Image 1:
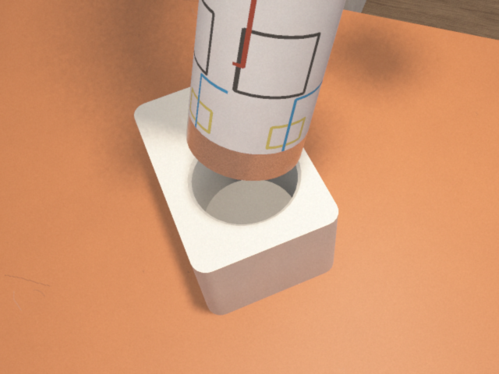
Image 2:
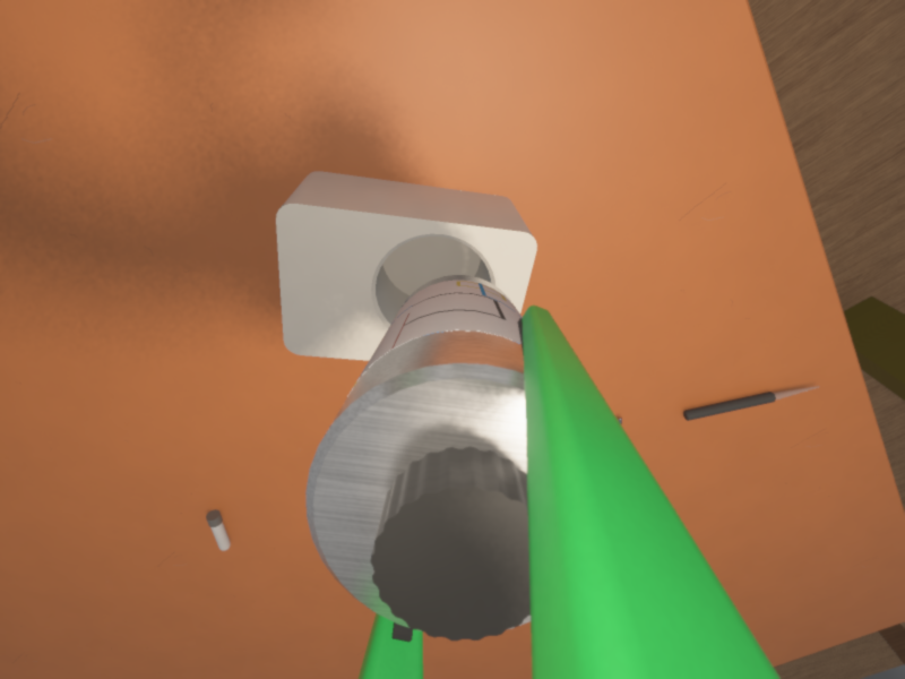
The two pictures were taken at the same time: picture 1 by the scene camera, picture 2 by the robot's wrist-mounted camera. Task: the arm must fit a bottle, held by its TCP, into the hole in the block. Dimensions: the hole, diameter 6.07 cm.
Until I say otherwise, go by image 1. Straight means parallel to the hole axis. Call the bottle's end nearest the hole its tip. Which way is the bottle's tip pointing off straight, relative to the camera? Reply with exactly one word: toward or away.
toward
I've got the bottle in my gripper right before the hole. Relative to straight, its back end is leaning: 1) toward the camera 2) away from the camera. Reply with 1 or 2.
2
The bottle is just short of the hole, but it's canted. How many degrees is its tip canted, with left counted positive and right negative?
+14.6°
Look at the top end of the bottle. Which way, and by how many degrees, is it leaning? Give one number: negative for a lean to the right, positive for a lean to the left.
-14.6°
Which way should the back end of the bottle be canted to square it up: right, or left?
It should be canted left.
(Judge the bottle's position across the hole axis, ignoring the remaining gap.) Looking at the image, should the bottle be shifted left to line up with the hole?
Yes
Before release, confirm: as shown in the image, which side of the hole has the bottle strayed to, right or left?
Right
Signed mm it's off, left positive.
-2.6 mm
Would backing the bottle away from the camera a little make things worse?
No
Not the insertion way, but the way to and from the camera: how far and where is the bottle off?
8.9 mm too close to the camera
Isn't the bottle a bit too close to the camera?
Yes
